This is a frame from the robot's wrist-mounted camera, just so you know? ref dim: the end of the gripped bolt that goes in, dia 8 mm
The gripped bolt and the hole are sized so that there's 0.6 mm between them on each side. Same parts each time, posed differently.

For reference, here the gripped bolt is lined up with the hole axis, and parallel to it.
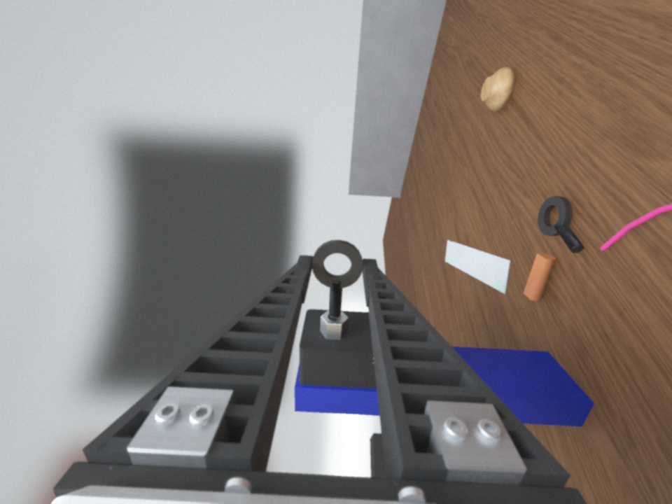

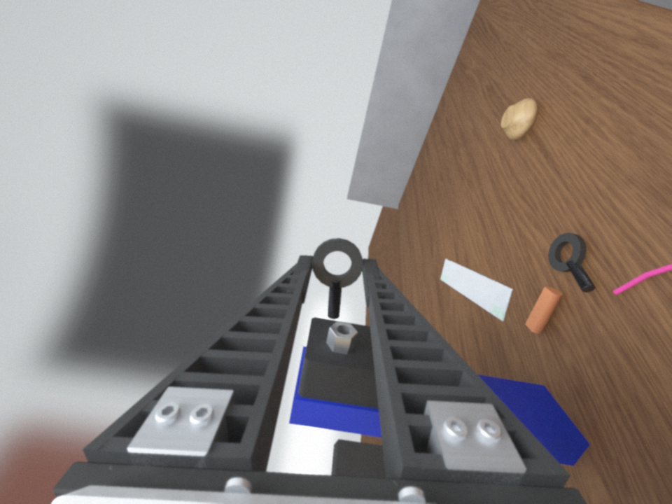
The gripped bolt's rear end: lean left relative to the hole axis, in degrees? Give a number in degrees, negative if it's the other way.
+7
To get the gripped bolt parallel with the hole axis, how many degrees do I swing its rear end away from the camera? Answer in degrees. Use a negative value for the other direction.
-4
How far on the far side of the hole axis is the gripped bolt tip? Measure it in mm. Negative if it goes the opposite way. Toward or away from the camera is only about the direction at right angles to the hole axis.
+5.4
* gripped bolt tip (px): [333, 316]

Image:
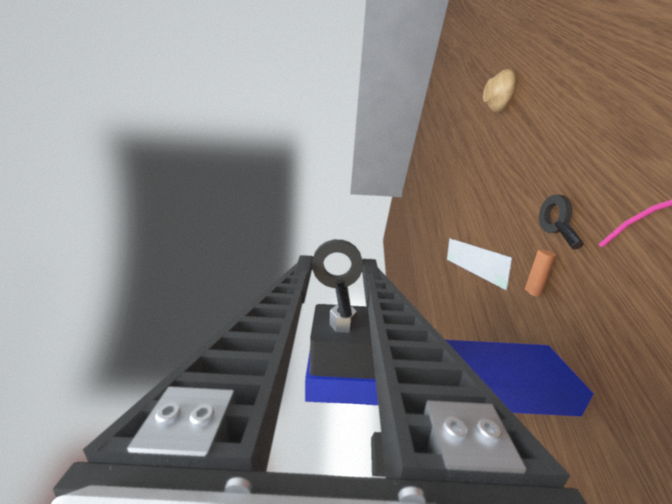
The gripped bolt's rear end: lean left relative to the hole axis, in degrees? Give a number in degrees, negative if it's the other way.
+12
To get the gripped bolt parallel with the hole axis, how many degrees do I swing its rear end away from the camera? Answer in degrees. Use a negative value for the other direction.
-2
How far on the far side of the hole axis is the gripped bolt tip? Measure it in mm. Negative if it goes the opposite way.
-9.0
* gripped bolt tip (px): [346, 315]

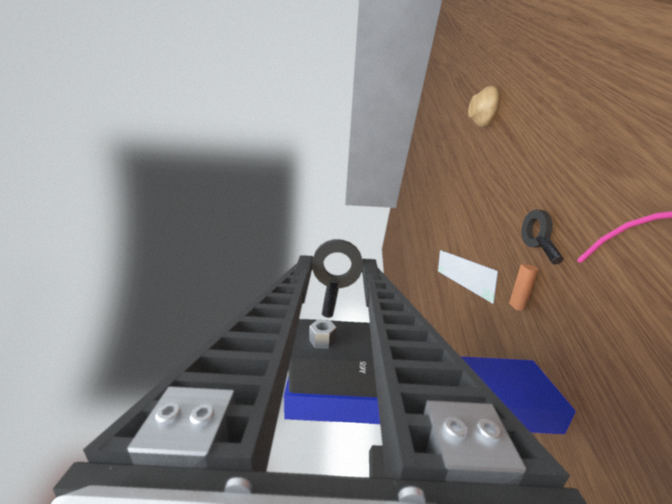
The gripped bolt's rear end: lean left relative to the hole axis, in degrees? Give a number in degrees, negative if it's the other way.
-8
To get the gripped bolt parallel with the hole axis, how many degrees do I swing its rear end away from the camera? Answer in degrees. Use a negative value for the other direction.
0
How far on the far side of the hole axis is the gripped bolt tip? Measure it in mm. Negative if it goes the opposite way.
-4.4
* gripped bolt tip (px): [327, 314]

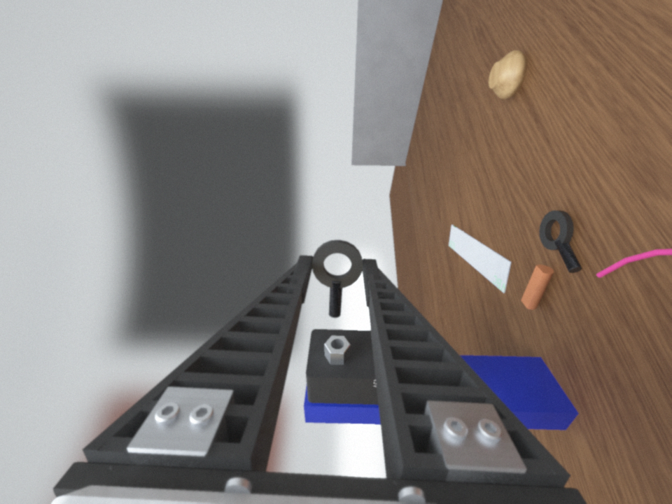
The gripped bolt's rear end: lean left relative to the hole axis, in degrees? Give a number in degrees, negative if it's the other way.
-3
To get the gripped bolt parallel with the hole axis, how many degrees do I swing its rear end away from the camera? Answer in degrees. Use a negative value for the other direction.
-9
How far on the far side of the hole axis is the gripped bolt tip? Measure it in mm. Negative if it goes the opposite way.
+0.4
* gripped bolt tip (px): [334, 314]

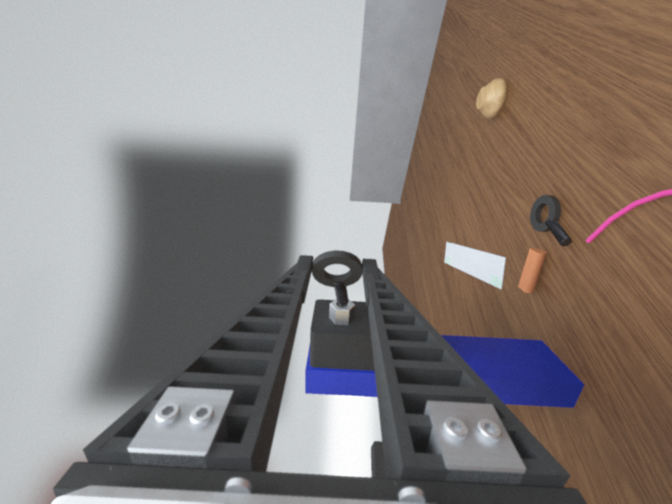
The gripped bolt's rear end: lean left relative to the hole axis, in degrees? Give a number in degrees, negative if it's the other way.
+8
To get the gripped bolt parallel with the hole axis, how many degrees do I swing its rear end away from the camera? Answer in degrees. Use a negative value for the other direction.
+28
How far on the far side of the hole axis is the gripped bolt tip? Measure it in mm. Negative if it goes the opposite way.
-1.5
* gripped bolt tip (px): [342, 301]

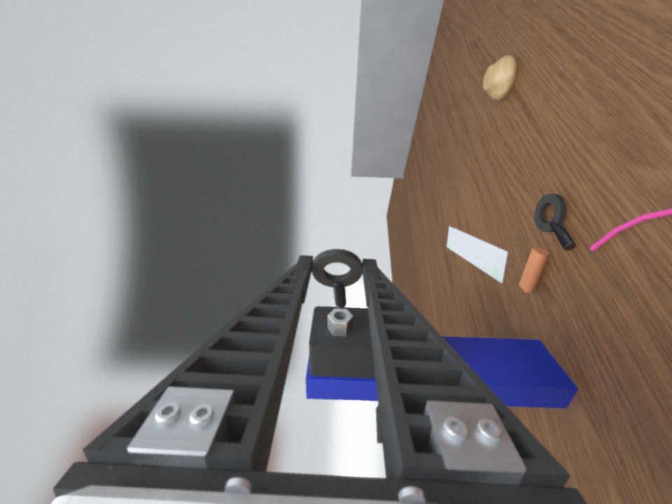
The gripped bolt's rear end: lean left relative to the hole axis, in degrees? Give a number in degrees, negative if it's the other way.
+5
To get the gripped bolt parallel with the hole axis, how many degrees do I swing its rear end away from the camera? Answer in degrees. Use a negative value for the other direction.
+18
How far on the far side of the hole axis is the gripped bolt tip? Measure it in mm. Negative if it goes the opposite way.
-0.2
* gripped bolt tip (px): [340, 303]

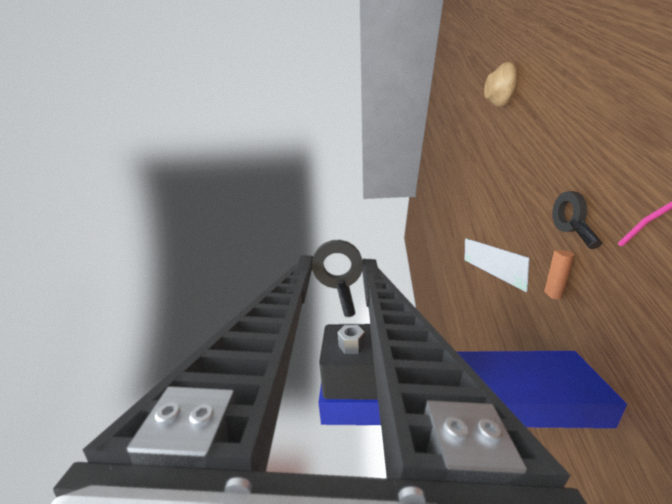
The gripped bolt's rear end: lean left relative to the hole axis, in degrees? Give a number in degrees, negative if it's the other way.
+10
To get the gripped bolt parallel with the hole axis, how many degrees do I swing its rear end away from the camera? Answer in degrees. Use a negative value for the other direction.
-1
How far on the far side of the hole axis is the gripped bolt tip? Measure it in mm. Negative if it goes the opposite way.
-1.9
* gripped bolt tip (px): [349, 314]
